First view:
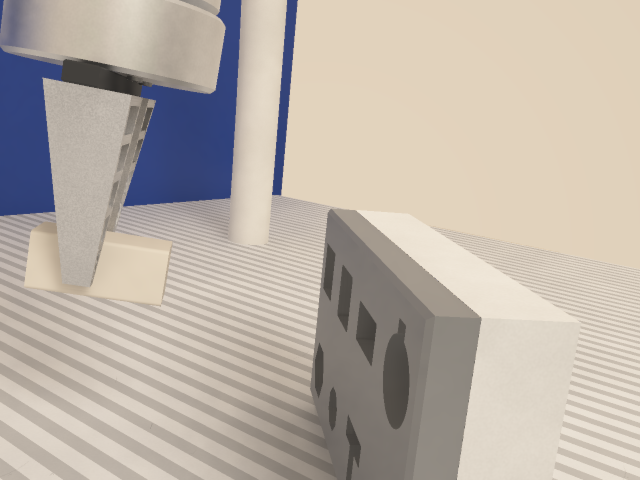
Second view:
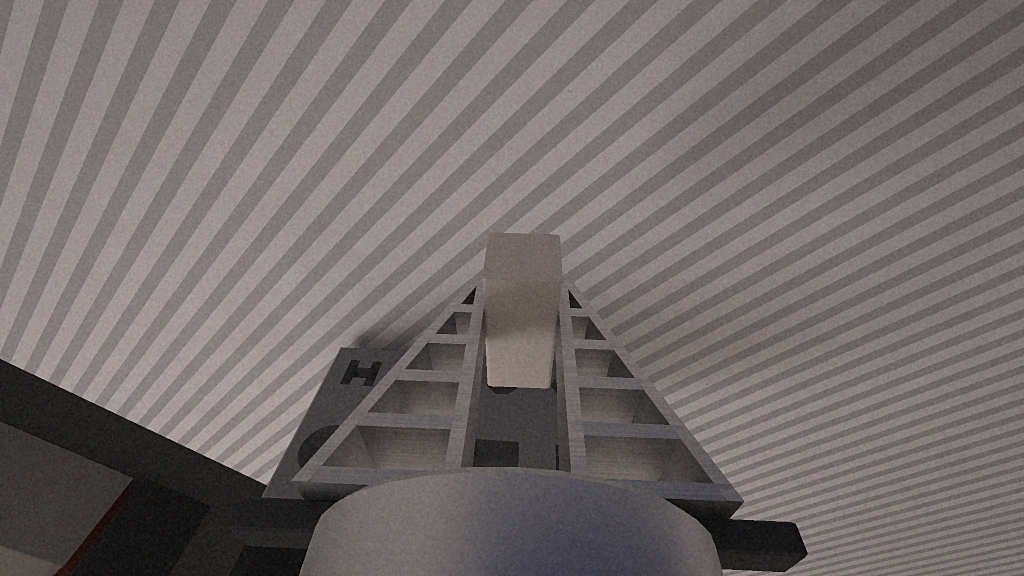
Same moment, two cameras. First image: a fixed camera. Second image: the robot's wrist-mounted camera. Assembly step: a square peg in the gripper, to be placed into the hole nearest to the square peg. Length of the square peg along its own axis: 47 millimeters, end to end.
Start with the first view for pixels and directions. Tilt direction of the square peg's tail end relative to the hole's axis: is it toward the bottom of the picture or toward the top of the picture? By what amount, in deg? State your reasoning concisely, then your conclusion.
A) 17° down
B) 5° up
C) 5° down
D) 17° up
Tip at [166, 272]
30 mm back along its center line: [83, 260]
If it were straight, that would be at [82, 268]
The difference has a component of 7.8 px toward the top of the picture
At about 2.75 px/mm, that's 7.8 / 2.75 = 2.8 mm
Its tail end leans asin(2.8 / 30) = 5° that way, so its tip points toward the bottom of the picture
Final answer: B

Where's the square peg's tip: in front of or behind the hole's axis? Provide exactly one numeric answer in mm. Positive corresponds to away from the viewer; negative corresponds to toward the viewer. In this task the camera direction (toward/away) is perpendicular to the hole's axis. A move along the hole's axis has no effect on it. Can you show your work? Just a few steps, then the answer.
The first view: tip at [166, 272], hole at [344, 297]
The second view: tip at [519, 362], hole at [494, 461]
Let g be the gap along the axis, d the offset away from the first view's camera, and s the offset downward in the first view
s ≈ -5.6 mm
In the first view it looks 66.5 mm out along the axis: 0.98 g + 0.2 d = 66.5
In the second view it looks 8.6 mm across the axis (right is positive): 0.98 d - 0.18 s = 8.6
Solving: g = 66.3 mm, d = 7.7 mm
Final answer: 7.7

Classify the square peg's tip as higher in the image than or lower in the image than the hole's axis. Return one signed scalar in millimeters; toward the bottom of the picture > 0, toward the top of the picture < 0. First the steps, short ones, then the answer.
Tip at [166, 272], hole at [344, 297]
Gap along the axis ≈ 66.3 mm
Pushed straight in, it lands at [341, 282]
Its miss has a component of 14.7 px toward the top of the picture
Scale that way ≈ 2.62 px/mm
Offset = 14.7 / 2.62 = 5.6 mm
Final answer: -5.6

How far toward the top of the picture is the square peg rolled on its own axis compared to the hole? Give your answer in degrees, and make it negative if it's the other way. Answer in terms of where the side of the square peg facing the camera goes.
1

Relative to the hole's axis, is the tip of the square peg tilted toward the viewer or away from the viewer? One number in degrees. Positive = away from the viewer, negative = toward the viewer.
2

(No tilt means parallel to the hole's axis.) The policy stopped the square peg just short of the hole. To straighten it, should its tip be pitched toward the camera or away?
Its tip should be pitched toward the camera.
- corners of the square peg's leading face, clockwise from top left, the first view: [172, 240], [164, 292], [160, 307], [169, 251]
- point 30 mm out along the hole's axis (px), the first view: [265, 293]
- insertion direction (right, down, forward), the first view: [0.98, 0.06, 0.16]
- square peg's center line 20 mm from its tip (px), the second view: [521, 322]
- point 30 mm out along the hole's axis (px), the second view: [494, 418]
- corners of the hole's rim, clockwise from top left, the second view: [473, 438], [519, 441], [516, 485], [467, 481]
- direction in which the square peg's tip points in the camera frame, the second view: [-0.01, 0.74, 0.68]
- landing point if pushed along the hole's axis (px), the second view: [514, 469]
